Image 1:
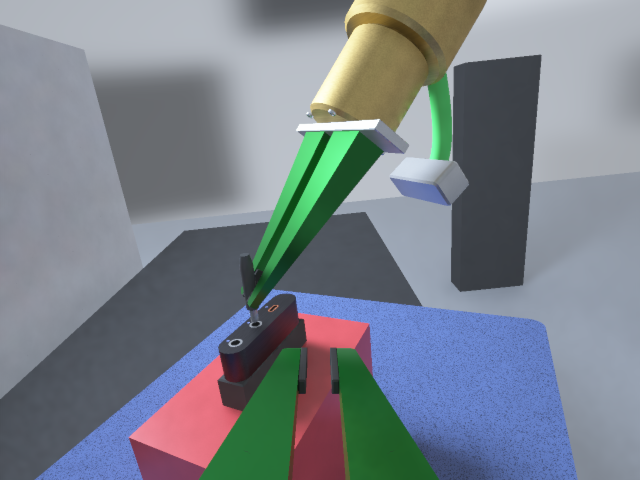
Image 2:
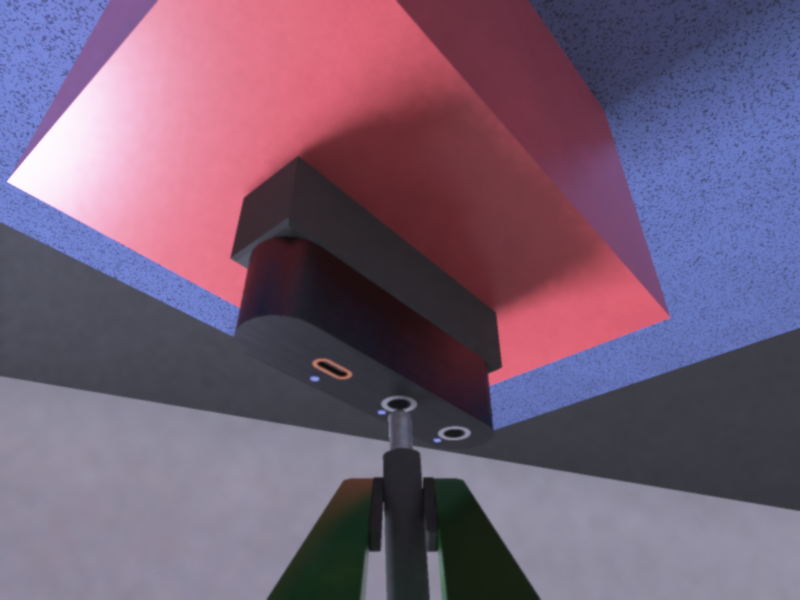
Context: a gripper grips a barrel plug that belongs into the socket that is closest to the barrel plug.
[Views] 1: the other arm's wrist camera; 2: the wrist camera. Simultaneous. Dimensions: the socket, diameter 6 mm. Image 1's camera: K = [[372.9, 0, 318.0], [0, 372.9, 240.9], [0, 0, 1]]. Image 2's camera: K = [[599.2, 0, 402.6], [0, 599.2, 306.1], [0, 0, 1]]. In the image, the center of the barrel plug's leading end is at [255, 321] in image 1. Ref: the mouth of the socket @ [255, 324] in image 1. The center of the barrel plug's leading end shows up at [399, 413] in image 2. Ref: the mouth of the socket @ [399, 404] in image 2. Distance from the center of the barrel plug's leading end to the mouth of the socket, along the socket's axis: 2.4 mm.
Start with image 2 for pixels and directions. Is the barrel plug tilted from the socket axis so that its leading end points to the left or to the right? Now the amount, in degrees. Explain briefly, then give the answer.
Leading end at [399, 413]
30 mm back along its center line: [405, 539]
If it were straight, that would be at [399, 539]
The difference has a component of 6.3 px to the right
At about 4.63 px/mm, that's 6.3 / 4.63 = 1.4 mm
Its tail end leans asin(1.4 / 30) = 3° that way, so its leading end points to the left
Answer: 3° left

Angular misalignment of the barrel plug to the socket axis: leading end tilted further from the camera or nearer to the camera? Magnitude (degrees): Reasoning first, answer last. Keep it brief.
Leading end at [399, 413]
30 mm back along its center line: [405, 539]
If it were straight, that would be at [399, 539]
The difference has a component of 0.2 px nearer to the camera
At about 1.26 px/mm, that's 0.2 / 1.26 = 0.2 mm
Its tail end leans asin(0.2 / 30) = 0° that way
Answer: 0°
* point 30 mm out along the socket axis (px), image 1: [248, 284]
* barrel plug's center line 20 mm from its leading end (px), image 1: [251, 295]
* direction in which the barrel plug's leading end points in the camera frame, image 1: [0.08, 0.93, 0.35]
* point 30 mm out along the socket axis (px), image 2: [398, 528]
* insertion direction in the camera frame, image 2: [0.00, -0.81, 0.59]
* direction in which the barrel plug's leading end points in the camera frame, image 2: [-0.05, -0.81, 0.59]
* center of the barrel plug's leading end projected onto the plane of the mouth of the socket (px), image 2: [399, 404]
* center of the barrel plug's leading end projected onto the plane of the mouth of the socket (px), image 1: [255, 324]
